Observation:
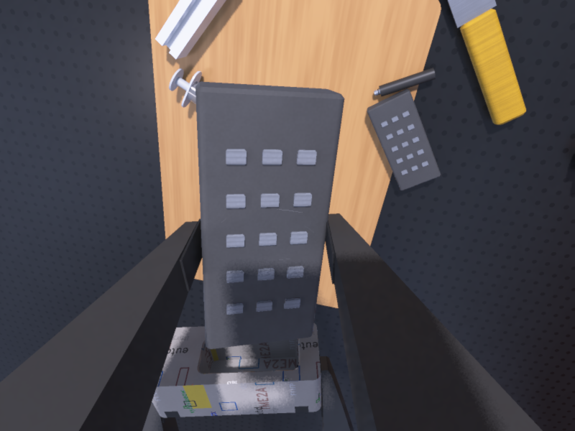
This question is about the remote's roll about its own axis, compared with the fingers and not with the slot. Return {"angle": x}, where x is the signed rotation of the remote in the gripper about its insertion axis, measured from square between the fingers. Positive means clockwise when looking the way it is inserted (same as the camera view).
{"angle": -13}
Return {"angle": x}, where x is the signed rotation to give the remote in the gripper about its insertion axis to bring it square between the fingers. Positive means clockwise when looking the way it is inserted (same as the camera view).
{"angle": 13}
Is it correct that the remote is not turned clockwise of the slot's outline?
Yes
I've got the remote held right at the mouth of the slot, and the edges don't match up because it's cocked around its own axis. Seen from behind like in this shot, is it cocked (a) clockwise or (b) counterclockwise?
b
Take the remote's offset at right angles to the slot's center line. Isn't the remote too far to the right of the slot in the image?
Yes
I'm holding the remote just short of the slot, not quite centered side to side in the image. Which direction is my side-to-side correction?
Leftward.
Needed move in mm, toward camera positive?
-2.8 mm
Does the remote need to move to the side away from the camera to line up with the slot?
Yes
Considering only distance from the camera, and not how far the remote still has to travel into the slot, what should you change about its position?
Move it farther from the camera
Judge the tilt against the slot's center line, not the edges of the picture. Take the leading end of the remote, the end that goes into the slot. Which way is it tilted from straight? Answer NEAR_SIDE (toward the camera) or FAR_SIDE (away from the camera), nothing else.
NEAR_SIDE
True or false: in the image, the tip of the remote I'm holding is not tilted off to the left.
False
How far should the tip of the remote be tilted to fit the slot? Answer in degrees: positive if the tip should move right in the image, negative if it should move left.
+10°
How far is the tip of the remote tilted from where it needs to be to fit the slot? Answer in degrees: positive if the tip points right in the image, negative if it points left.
-10°
